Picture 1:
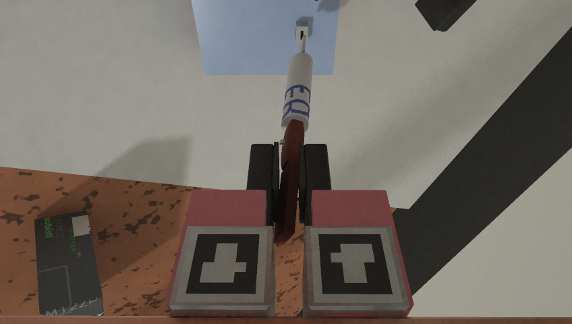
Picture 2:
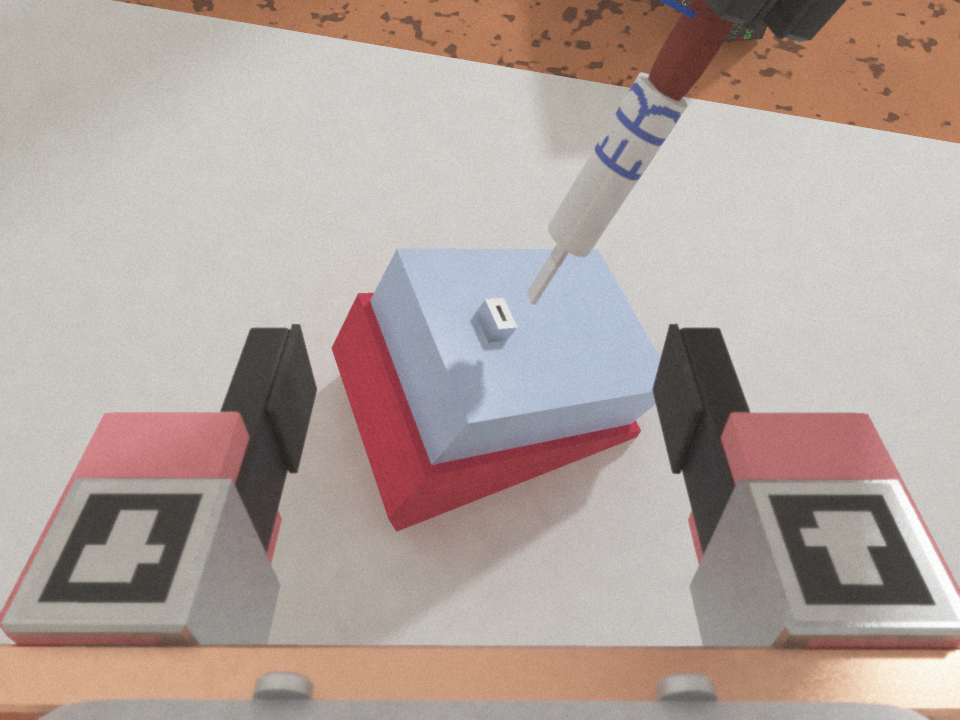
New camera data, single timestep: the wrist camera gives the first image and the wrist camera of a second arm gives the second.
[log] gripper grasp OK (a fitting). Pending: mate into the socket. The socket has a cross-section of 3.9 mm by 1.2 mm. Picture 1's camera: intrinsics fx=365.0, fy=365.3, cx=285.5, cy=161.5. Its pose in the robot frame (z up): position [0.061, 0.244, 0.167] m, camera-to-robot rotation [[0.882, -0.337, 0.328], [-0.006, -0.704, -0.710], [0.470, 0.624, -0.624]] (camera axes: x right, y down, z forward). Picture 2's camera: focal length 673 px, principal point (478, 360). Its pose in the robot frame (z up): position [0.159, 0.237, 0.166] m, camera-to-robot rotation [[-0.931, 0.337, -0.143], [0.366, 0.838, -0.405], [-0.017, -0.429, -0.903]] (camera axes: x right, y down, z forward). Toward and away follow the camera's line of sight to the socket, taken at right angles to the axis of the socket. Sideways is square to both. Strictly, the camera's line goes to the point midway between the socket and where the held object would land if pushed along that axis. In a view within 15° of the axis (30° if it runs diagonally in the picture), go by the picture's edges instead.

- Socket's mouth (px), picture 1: (302, 35)
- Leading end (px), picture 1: (303, 38)
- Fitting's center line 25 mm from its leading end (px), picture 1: (298, 85)
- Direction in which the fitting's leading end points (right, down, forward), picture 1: [0.09, -0.82, 0.56]
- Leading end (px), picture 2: (530, 298)
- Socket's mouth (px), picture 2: (501, 313)
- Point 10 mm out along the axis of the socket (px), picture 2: (524, 282)
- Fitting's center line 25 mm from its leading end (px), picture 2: (600, 188)
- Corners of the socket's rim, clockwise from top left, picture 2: (495, 305), (500, 305), (507, 320), (502, 321)
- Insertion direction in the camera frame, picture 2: [-0.43, 0.54, 0.73]
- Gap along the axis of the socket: 9.7 mm
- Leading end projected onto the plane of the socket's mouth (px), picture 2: (507, 327)
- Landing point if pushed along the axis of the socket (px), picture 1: (302, 26)

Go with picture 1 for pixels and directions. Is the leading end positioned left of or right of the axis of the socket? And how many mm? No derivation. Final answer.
0.5 mm right

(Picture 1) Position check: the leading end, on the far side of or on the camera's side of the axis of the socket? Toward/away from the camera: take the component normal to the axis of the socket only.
Camera's side

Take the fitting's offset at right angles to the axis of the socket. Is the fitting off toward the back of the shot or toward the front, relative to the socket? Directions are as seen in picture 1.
Toward the front

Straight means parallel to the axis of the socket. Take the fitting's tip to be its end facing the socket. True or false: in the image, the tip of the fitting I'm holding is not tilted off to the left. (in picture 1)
True

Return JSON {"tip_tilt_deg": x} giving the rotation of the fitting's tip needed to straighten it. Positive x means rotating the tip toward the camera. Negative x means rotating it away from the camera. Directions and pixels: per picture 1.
{"tip_tilt_deg": -10}

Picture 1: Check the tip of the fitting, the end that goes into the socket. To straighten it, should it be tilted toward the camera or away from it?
Away from it

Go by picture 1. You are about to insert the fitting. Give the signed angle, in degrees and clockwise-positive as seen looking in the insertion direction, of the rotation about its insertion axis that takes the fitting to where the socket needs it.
-19°

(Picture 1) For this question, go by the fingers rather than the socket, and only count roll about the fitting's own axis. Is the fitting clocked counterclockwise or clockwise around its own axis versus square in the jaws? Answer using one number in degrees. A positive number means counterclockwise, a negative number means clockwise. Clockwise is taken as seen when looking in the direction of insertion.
-19
